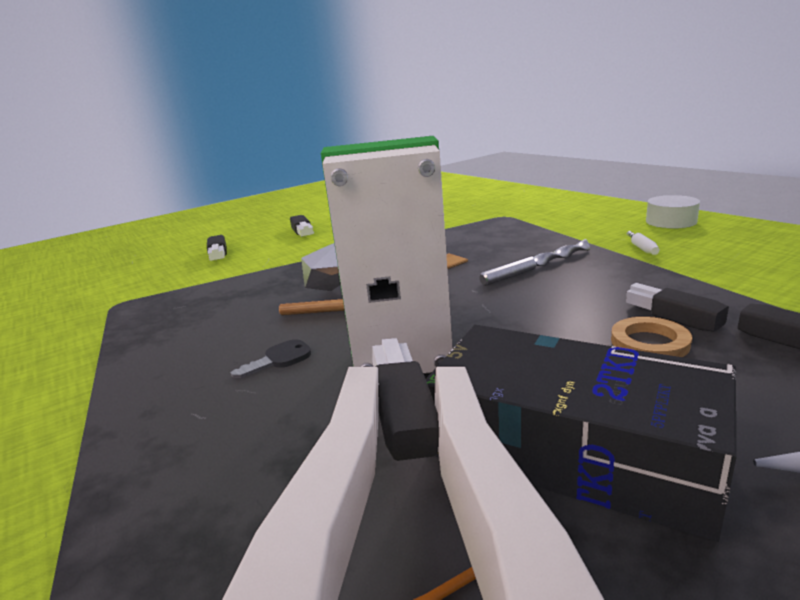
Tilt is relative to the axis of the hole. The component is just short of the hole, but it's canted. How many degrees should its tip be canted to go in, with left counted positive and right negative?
-6°
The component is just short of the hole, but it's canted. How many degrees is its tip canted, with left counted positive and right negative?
+6°
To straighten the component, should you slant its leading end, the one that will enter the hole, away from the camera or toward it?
away
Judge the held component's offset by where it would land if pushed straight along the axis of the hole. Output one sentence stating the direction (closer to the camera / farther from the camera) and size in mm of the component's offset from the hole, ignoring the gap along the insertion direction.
The component is 4.8 mm farther from the camera.
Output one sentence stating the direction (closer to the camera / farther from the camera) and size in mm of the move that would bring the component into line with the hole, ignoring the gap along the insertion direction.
Move it 4.8 mm closer to the camera.
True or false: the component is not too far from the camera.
False
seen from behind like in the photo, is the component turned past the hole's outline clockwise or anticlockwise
clockwise
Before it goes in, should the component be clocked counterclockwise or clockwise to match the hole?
counterclockwise
